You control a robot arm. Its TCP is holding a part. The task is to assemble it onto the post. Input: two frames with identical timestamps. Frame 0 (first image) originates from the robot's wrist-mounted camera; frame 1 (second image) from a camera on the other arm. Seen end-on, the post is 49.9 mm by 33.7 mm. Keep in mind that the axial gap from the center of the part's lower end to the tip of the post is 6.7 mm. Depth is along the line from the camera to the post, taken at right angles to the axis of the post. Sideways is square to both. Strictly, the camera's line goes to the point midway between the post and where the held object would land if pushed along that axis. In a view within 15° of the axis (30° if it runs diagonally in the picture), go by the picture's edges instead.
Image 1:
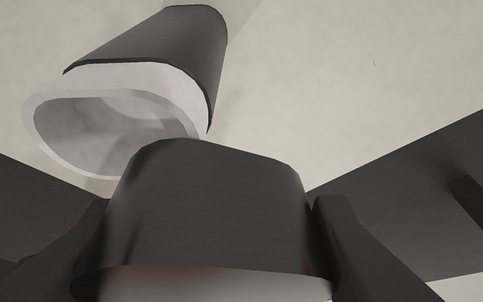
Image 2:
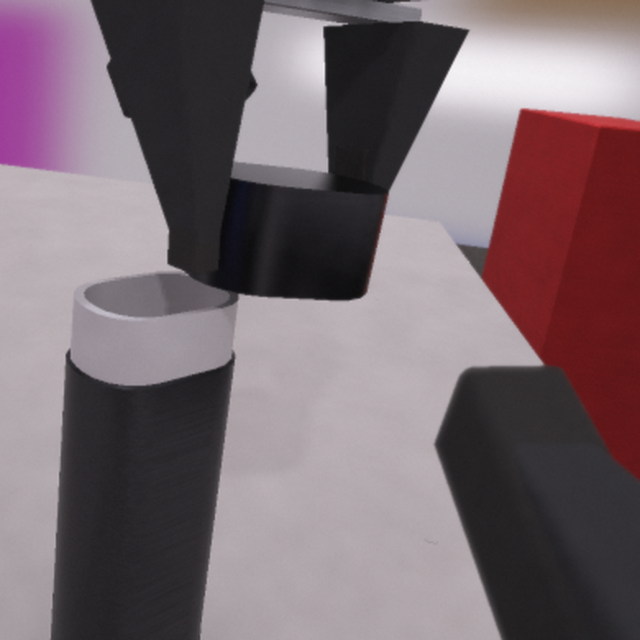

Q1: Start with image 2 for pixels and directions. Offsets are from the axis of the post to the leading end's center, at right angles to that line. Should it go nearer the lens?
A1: Yes

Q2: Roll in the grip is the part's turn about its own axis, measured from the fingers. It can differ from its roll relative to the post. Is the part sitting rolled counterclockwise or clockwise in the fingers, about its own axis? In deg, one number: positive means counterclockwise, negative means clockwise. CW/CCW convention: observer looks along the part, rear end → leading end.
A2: -23

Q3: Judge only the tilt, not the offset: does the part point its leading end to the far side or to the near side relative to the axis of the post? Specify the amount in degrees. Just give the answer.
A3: near side, 2°

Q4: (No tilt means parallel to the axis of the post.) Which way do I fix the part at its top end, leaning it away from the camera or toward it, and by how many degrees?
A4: Toward the camera, 2°

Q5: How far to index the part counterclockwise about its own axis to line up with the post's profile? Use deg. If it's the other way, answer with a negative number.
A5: 23

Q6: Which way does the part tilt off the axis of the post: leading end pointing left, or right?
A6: left

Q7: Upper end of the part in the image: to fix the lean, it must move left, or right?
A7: left
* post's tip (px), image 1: (117, 142)
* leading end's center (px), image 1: (218, 191)
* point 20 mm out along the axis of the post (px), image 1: (80, 197)
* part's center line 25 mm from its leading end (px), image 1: (215, 275)
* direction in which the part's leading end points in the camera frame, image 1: [-0.05, -0.69, 0.72]
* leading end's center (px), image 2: (272, 276)
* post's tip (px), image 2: (158, 293)
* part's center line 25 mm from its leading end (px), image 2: (287, 193)
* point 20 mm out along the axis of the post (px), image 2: (164, 227)
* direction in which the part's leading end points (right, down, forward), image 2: [-0.13, 0.96, 0.25]
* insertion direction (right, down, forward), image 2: [-0.09, 0.96, 0.27]
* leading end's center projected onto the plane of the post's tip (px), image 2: (269, 297)
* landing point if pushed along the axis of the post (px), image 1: (220, 176)
